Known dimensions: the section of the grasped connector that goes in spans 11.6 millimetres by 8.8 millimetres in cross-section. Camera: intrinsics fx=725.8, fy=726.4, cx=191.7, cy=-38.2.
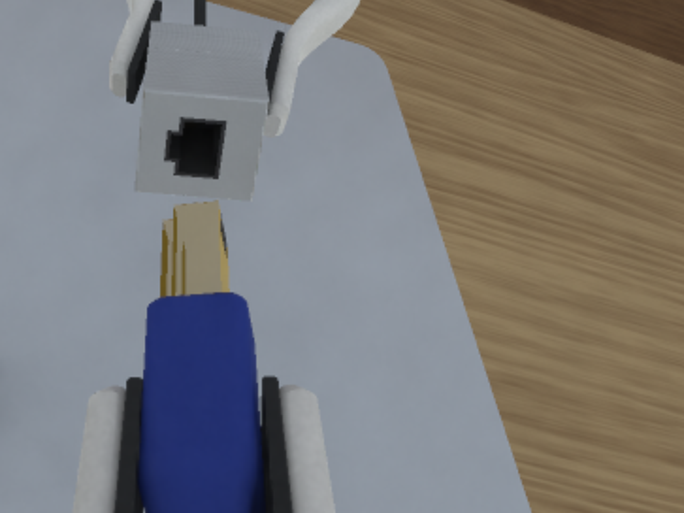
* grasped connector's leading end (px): (201, 225)
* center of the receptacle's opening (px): (199, 148)
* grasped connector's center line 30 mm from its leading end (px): (203, 448)
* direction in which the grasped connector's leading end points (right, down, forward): [0.00, -0.58, 0.82]
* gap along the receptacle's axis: 31 mm
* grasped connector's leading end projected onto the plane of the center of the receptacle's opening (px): (200, 106)
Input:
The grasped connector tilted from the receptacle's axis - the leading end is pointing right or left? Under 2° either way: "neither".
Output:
neither
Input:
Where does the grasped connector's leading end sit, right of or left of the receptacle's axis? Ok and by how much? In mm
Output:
0 mm
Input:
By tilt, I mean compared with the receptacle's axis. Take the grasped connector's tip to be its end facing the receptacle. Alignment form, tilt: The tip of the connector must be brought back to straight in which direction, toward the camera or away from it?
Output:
The tip must be brought back 12° away from the camera.
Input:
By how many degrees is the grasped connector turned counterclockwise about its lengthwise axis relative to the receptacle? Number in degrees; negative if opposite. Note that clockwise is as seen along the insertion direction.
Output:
14
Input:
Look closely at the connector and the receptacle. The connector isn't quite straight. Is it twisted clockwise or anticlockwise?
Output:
anticlockwise
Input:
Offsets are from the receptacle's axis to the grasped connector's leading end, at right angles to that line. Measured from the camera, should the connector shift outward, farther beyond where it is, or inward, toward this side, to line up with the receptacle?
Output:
Outward
